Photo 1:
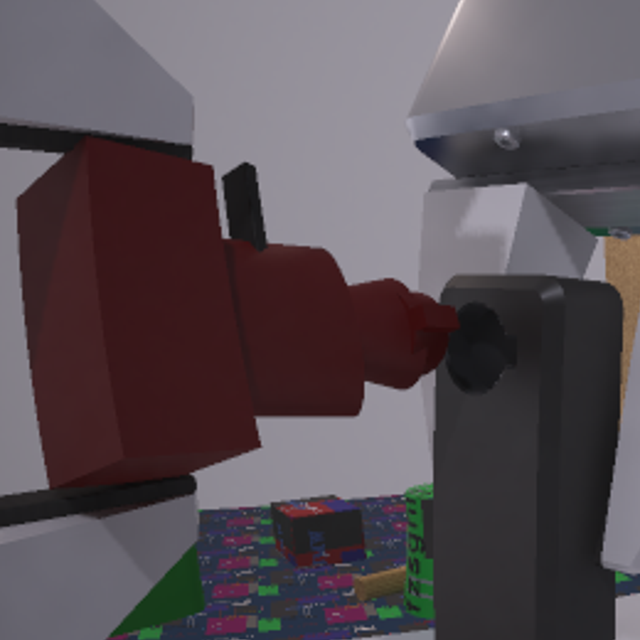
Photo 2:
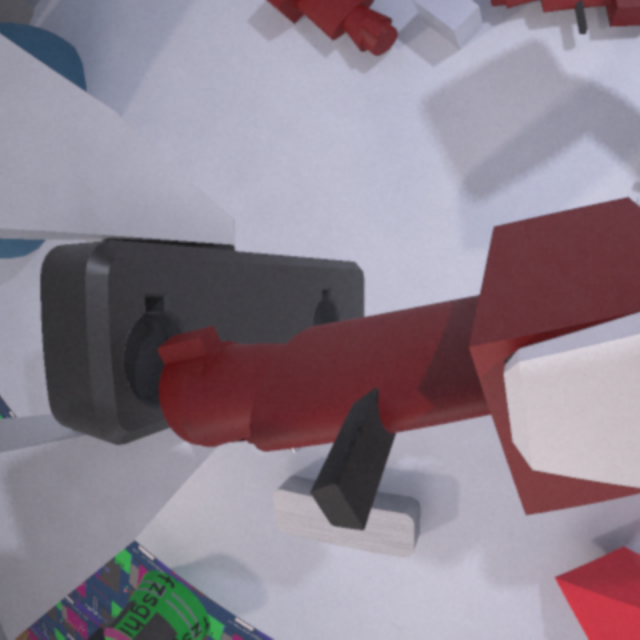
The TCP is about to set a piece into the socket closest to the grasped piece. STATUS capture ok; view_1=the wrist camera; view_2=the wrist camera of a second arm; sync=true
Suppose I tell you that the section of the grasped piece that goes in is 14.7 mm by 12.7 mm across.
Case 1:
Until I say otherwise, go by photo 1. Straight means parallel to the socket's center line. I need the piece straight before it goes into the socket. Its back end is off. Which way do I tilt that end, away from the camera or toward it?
Away from the camera.
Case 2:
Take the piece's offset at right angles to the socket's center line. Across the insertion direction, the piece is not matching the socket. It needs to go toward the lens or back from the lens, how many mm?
Toward the lens, 4.4 mm.
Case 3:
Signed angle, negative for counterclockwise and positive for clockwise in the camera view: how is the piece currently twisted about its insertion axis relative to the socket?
-21.1°
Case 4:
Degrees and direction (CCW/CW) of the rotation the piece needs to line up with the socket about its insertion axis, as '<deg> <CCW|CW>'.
21.1 CW
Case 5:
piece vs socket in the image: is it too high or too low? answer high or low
high
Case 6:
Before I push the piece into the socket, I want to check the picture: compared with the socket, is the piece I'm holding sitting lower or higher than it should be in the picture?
higher
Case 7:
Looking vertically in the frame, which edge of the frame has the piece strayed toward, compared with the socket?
The top edge
